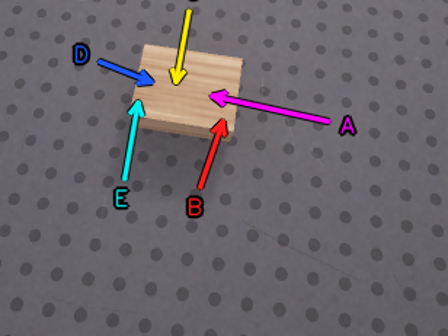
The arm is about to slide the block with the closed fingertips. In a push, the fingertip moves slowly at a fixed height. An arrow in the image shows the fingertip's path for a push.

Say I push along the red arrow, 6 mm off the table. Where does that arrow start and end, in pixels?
From [200, 187] to [222, 121]

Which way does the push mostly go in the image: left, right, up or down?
up

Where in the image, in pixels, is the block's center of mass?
[187, 93]

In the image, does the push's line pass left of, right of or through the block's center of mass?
Right of it

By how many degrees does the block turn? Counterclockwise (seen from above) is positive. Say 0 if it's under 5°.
23
